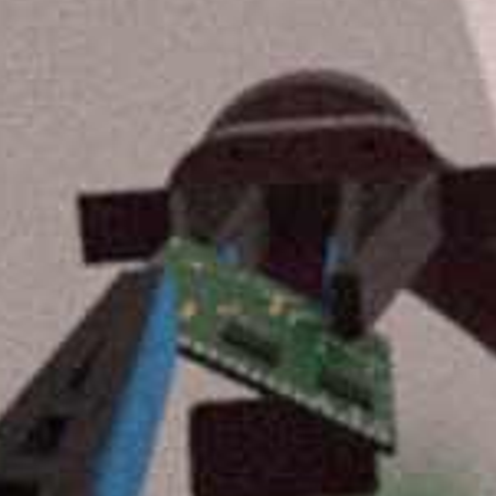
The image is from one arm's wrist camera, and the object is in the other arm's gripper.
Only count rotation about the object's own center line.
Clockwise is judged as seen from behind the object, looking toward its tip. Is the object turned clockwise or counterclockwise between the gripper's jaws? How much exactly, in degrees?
Counterclockwise, 31°

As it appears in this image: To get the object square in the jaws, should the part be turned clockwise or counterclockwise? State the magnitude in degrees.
Counterclockwise, 31°

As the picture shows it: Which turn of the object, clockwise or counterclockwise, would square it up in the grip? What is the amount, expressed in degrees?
Counterclockwise, 31°
